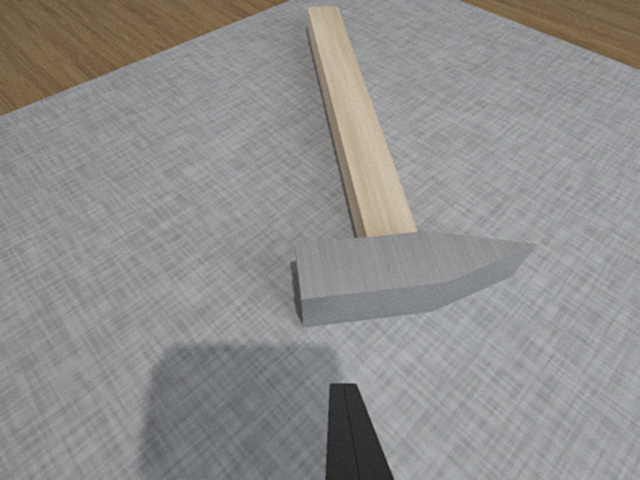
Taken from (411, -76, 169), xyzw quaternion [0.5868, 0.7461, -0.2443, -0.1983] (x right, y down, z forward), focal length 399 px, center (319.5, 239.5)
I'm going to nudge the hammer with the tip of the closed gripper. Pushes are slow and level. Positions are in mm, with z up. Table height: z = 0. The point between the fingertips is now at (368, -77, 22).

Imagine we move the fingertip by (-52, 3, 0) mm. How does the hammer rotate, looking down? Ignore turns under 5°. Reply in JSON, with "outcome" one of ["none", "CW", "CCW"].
{"outcome": "none"}

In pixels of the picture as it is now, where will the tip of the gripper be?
(374, 270)

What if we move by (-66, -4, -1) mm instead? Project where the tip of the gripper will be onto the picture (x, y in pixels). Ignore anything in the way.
(362, 244)

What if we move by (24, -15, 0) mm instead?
(283, 449)

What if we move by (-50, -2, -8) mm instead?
(359, 281)

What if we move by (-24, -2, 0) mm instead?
(349, 325)
